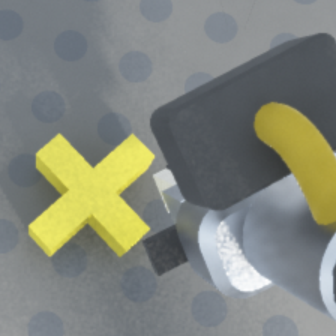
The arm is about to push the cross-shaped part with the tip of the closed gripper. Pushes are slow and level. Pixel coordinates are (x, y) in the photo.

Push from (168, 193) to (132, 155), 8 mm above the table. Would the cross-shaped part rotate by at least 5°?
Yes
